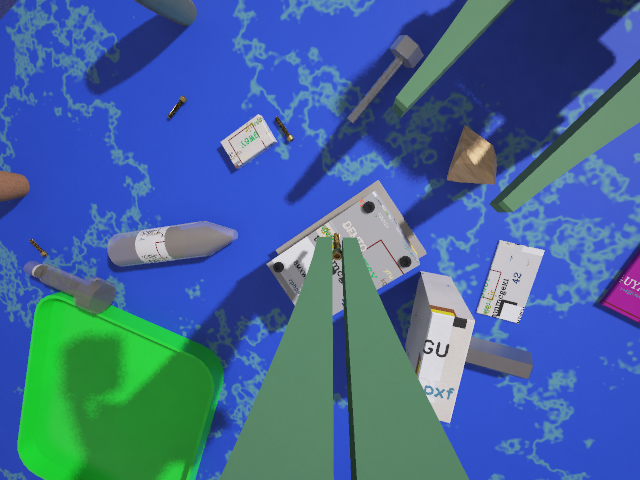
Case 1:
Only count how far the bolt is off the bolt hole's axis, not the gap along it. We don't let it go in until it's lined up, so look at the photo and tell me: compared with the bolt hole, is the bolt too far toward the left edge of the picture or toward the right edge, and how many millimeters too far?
Toward the right edge, 3.6 mm
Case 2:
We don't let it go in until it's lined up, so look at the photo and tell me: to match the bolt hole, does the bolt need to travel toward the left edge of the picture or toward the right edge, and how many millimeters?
Toward the left edge, 3.6 mm
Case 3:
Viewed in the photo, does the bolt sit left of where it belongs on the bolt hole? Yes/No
No
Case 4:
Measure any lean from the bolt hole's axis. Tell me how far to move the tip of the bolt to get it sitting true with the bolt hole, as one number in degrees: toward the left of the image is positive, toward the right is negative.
-10°
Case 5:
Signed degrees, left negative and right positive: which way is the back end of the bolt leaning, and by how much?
+10°
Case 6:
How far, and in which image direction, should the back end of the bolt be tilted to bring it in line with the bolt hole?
10° to the left
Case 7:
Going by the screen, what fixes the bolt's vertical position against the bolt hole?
Bring it lower
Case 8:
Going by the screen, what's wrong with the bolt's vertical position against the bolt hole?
It's high
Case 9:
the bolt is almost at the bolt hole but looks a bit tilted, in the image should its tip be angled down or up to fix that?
its tip should be angled down.
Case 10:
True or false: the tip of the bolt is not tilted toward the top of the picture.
False
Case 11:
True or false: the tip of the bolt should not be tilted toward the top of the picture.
True
